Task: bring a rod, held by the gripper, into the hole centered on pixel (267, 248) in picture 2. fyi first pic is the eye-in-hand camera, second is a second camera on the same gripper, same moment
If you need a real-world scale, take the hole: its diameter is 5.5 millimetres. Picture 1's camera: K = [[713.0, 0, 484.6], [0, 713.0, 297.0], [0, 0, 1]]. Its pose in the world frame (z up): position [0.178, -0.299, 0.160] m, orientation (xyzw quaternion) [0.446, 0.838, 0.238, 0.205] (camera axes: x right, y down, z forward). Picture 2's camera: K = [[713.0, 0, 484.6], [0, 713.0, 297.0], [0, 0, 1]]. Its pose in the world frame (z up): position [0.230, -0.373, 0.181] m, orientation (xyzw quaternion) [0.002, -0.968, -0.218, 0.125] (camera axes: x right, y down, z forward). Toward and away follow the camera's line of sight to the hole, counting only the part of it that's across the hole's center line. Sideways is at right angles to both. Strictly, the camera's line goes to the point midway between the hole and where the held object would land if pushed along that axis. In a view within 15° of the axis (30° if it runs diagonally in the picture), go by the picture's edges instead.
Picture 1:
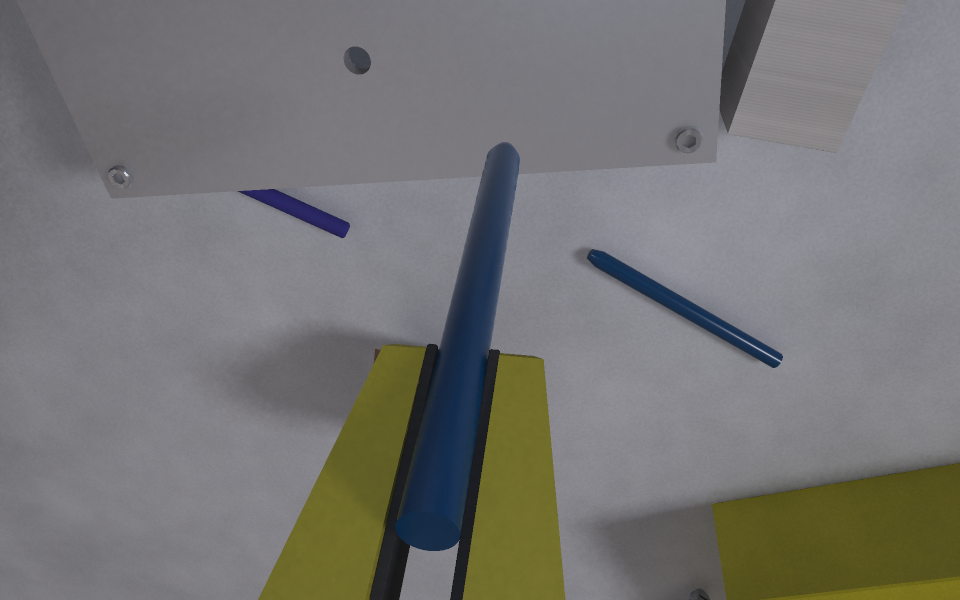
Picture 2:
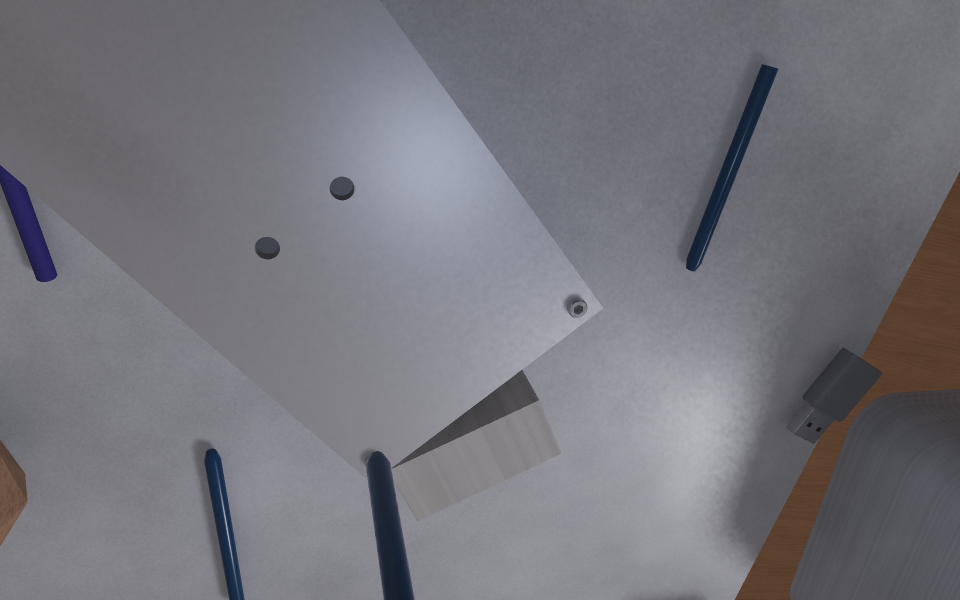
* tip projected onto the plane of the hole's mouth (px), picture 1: [530, 55]
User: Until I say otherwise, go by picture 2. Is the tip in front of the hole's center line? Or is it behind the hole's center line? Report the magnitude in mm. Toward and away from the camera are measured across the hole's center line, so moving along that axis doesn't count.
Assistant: behind, 27.9 mm
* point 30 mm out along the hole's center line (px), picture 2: [263, 305]
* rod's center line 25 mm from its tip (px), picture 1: [484, 250]
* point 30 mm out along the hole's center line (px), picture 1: [305, 119]
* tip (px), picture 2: [376, 457]
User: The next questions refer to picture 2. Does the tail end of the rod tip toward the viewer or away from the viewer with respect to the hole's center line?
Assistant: away
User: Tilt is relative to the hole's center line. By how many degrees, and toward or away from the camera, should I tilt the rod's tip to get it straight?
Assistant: 1.6 degrees, away from the camera.
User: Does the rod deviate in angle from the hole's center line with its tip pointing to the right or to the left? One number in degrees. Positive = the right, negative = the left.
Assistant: 0.5
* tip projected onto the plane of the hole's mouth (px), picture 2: [357, 348]
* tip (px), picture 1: [505, 151]
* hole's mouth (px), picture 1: [357, 60]
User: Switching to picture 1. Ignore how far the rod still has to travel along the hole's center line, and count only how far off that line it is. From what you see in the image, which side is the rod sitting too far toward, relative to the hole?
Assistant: The right
